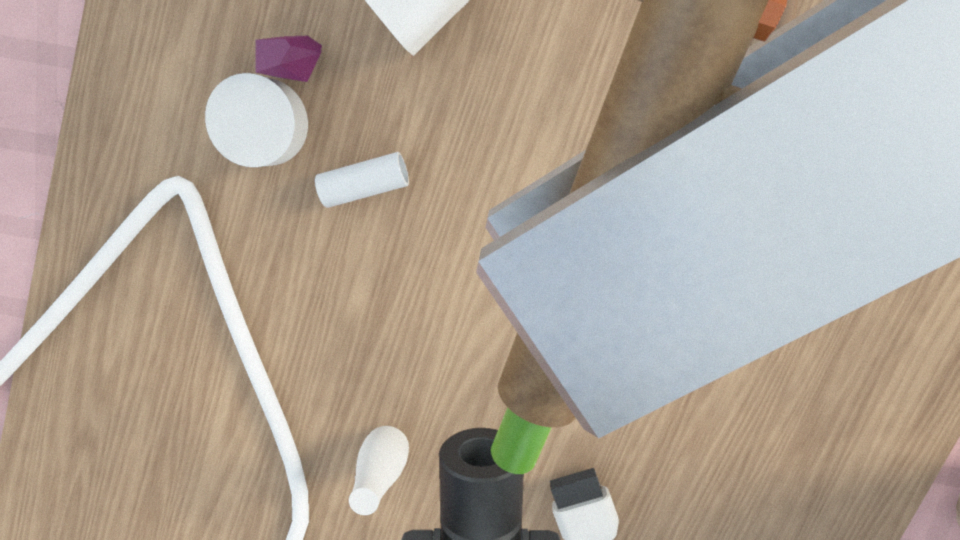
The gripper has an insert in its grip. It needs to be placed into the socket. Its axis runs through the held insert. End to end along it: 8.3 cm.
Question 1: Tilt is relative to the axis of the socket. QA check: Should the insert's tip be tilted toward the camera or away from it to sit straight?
The tip should be tilted 6° toward the camera.
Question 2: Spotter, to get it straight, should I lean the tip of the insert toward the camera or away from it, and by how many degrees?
Toward the camera, 6°
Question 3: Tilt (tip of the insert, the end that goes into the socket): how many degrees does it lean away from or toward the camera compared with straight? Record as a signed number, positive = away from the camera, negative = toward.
6°
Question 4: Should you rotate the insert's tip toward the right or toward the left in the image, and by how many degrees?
Toward the right, 16°
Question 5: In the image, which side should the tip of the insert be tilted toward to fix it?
Right
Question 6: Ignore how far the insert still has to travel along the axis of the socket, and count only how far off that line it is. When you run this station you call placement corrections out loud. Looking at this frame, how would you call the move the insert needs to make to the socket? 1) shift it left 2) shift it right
1
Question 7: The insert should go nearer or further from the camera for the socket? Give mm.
Further, 13.6 mm.
